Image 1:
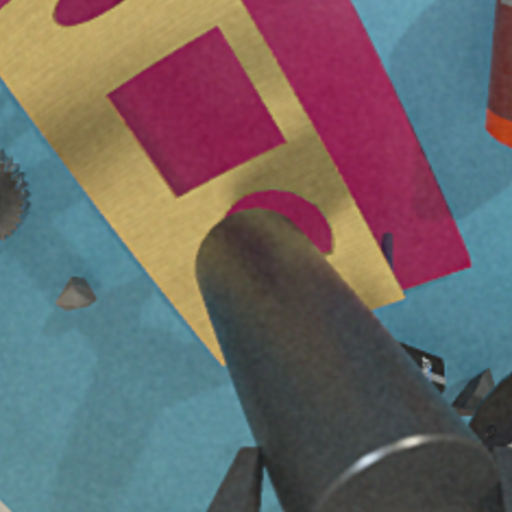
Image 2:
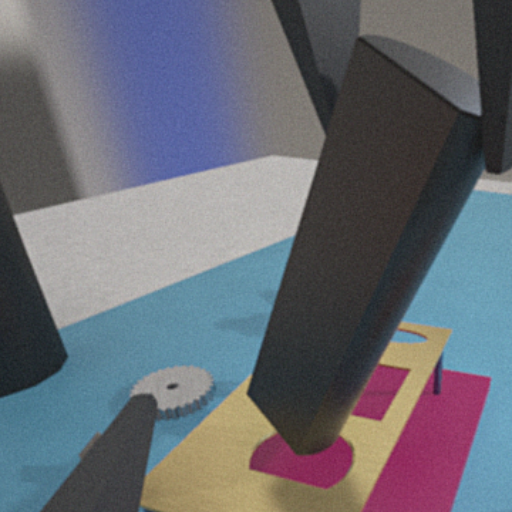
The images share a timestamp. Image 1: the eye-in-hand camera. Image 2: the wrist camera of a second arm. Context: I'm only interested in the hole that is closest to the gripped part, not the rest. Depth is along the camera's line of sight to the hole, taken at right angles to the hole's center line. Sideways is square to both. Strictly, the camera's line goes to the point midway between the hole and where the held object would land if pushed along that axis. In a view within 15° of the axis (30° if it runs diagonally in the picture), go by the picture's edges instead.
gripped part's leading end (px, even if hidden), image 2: [293, 414]

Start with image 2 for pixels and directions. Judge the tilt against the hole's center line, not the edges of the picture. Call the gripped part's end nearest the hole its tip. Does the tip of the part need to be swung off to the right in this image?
Yes.

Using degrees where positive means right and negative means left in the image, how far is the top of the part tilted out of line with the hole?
20°
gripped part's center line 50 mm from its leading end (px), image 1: [291, 331]

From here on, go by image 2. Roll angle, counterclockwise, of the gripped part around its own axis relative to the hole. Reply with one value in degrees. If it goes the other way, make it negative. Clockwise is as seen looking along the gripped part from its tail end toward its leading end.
-23
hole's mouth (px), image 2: [300, 456]
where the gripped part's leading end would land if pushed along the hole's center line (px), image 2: [297, 448]

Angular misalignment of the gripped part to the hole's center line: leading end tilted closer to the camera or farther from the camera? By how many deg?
farther, 16°

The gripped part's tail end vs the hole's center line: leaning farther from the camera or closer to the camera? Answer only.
closer
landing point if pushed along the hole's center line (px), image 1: [261, 237]
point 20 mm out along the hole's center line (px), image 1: [265, 272]

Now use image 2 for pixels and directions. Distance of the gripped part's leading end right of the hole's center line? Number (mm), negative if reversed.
-0.9
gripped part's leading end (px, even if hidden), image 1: [252, 263]

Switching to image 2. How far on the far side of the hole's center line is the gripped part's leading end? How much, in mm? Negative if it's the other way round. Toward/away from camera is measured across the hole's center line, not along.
5.2
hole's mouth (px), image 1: [275, 242]
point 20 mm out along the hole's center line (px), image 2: [295, 416]
